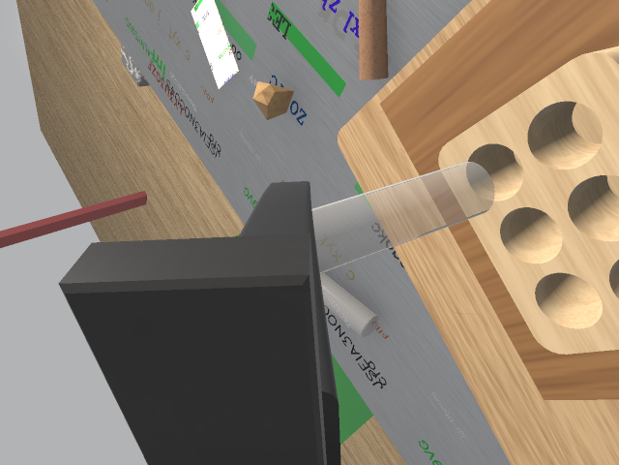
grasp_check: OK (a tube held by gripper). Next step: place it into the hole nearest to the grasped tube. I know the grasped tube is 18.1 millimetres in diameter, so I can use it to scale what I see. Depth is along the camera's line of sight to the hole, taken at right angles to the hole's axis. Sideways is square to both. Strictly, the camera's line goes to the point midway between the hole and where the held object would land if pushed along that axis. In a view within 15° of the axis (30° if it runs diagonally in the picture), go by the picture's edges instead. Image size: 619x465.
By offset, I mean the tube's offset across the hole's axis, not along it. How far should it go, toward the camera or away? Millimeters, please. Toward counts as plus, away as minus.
+5.7 mm
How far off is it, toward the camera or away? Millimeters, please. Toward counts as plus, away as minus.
-5.7 mm
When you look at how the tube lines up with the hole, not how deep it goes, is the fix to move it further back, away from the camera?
No
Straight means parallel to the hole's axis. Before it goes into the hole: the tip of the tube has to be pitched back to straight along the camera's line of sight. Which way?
Away from the lens
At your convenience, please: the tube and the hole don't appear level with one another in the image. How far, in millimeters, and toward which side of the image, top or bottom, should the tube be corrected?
Toward the top, 1.5 mm
